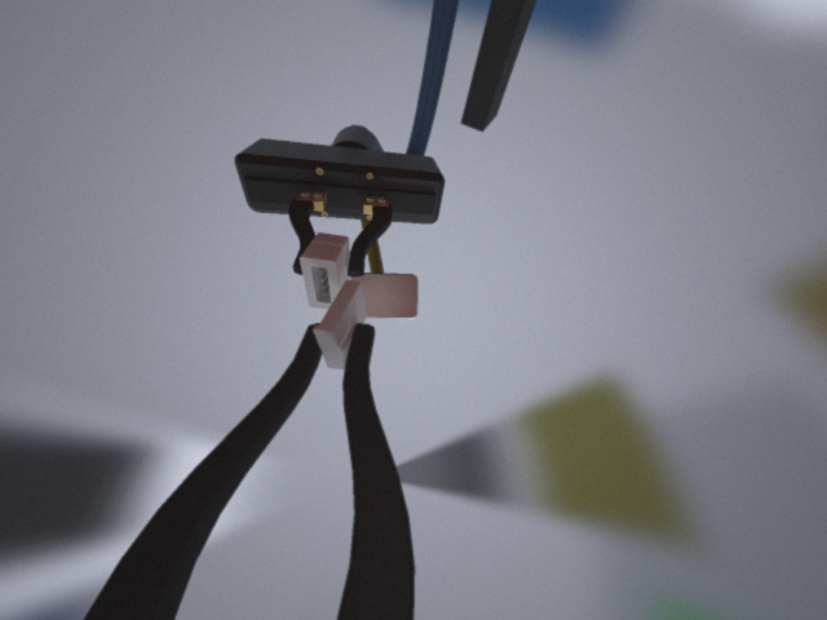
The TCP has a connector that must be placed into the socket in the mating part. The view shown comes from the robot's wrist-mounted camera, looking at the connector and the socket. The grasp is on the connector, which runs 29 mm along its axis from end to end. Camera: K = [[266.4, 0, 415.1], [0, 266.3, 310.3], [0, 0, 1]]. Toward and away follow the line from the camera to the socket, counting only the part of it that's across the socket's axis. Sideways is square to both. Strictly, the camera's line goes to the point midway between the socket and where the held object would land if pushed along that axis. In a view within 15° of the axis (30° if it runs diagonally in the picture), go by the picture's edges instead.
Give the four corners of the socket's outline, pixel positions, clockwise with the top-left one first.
(310, 266), (326, 268), (331, 303), (316, 301)
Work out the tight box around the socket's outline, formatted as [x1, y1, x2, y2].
[310, 266, 331, 303]
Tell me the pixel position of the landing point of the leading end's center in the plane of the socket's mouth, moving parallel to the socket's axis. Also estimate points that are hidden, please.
(360, 288)
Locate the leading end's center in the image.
(357, 298)
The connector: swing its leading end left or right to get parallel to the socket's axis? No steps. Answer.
left
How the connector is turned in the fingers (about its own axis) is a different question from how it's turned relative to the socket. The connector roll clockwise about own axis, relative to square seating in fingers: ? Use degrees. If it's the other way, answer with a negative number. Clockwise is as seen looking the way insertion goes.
0.0
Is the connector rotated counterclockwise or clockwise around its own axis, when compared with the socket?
counterclockwise
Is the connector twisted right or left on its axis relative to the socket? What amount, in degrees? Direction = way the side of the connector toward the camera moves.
6.9° left
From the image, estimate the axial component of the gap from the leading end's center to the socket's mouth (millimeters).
7.1
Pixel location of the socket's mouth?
(321, 285)
